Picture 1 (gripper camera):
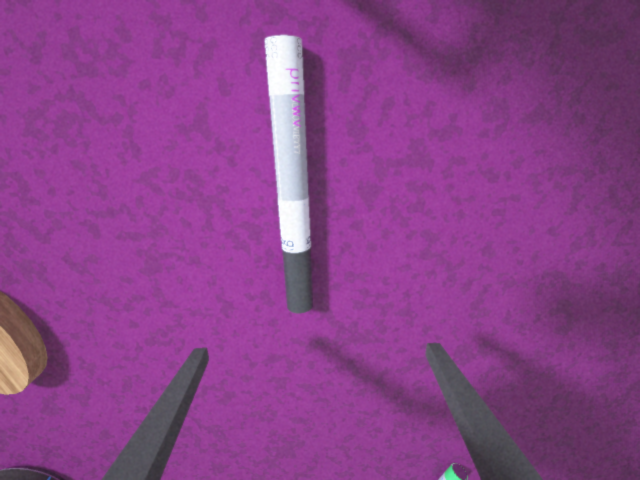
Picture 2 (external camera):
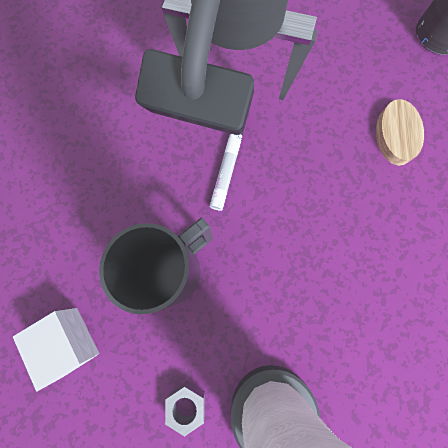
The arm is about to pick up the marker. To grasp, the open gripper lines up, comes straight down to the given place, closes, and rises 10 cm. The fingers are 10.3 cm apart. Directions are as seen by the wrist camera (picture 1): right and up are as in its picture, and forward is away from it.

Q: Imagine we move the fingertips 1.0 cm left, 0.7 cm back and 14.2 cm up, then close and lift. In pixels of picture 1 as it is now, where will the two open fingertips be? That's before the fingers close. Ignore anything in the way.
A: [180, 43] and [409, 41]

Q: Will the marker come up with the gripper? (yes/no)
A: yes
